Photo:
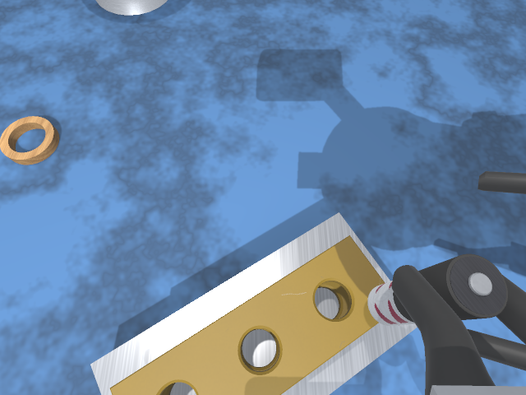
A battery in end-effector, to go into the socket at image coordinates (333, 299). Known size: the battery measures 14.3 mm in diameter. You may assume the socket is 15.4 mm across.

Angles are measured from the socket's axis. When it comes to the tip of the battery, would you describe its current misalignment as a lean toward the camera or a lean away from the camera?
Toward
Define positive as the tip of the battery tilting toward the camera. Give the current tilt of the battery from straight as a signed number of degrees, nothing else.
3
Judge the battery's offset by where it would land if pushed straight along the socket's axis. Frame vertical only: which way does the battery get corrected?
Toward the top
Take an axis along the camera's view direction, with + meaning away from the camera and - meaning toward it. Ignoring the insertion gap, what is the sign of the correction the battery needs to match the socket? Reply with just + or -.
-
